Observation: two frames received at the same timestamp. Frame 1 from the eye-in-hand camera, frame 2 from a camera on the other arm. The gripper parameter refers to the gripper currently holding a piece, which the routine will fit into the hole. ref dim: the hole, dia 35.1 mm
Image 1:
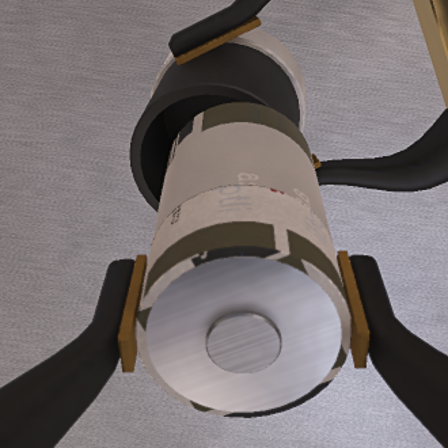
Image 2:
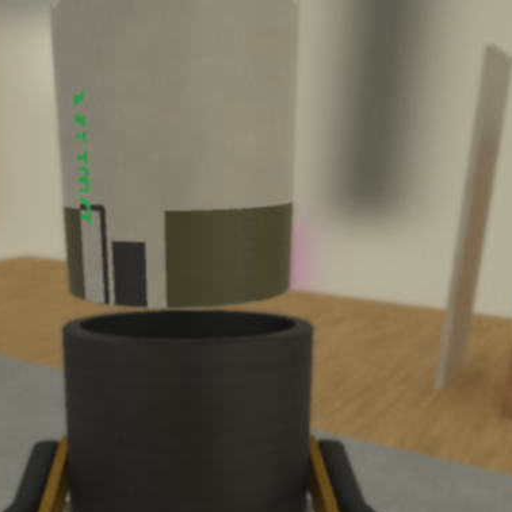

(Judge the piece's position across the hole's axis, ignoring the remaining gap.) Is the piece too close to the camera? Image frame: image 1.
Yes.

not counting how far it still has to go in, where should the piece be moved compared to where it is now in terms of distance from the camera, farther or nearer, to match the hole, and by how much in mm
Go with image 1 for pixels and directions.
farther, 3 mm

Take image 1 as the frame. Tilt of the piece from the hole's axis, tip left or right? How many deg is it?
left, 5°

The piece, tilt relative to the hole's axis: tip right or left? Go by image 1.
left

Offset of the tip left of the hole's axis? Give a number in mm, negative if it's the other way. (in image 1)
-7

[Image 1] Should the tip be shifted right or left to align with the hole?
left

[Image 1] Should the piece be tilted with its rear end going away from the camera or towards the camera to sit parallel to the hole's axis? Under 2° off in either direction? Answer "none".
away
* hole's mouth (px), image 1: (212, 164)
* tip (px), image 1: (240, 170)
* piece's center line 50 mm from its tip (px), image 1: (242, 298)
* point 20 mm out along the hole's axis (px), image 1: (201, 206)
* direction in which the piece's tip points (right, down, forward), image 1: [0.00, -0.49, 0.87]
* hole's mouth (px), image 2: (187, 322)
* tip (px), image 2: (179, 287)
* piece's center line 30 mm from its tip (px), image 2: (175, 69)
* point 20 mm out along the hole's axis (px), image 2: (187, 195)
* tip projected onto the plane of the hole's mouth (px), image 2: (179, 328)
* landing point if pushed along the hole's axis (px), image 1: (242, 158)
